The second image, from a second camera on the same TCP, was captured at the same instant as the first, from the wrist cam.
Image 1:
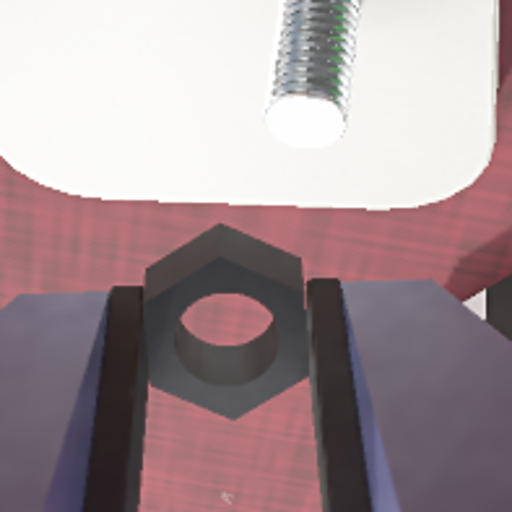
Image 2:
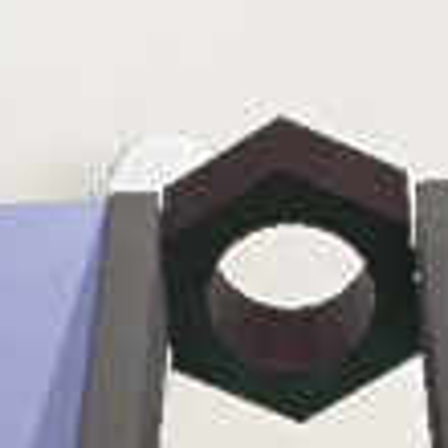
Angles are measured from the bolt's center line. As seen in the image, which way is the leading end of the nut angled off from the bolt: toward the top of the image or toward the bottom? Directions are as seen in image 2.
top
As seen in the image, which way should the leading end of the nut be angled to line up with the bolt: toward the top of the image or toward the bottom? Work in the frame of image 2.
bottom
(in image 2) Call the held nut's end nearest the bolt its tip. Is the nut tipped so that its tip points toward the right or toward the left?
Its tip points toward the right.
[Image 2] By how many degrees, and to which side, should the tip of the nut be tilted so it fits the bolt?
6° to the left
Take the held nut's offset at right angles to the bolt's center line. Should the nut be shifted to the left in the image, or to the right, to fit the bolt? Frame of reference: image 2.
It should be shifted to the left.
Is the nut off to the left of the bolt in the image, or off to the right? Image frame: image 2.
It's off to the right.
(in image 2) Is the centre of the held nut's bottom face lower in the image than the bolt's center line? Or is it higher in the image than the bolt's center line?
lower
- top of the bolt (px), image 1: [304, 123]
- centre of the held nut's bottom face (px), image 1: [226, 301]
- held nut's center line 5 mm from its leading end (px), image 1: [226, 339]
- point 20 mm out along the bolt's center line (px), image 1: [273, 368]
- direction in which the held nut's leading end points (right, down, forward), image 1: [0.00, -0.40, 0.92]
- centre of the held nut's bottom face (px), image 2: [290, 237]
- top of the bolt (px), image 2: [170, 191]
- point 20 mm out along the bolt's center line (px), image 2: [216, 167]
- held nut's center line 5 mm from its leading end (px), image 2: [291, 298]
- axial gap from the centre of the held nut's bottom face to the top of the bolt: 17.1 mm
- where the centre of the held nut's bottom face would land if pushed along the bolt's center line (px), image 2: [241, 248]
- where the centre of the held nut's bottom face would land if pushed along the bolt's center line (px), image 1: [258, 94]
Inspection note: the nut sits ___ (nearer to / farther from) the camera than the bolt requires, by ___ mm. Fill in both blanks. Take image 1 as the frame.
Nearer to, 2.4 mm
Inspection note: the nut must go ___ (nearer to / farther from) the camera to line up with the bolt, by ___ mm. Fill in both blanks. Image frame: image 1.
Farther from, 2.4 mm
